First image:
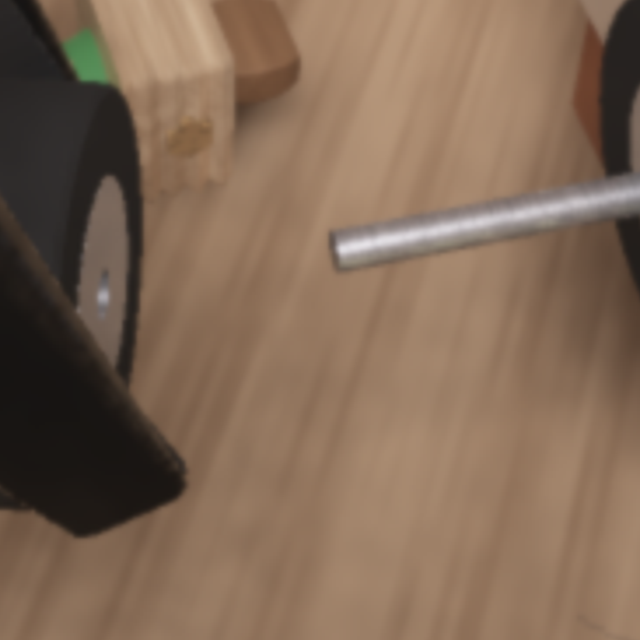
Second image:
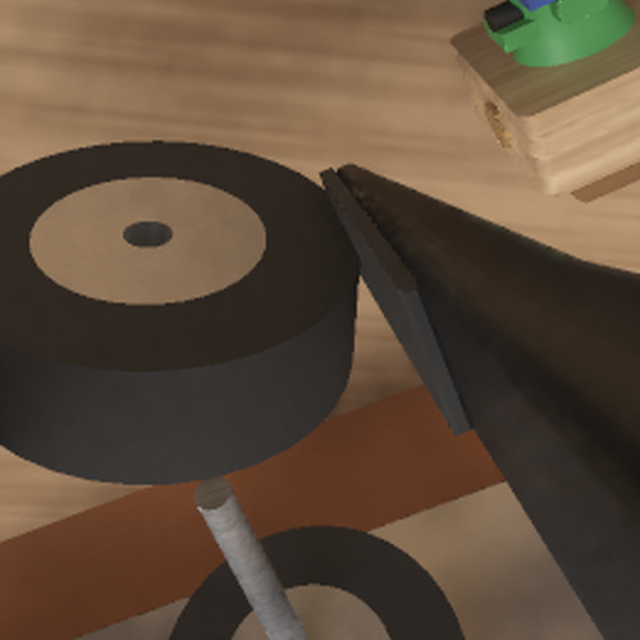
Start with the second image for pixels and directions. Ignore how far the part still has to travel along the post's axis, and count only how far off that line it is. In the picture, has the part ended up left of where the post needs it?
No
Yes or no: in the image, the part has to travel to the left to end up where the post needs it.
Yes
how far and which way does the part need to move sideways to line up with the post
2 mm left
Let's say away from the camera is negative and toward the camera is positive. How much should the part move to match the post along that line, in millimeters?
+1 mm
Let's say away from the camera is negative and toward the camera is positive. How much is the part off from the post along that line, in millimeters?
-1 mm
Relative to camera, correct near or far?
Near
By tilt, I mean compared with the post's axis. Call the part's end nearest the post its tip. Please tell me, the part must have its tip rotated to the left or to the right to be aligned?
To the right.
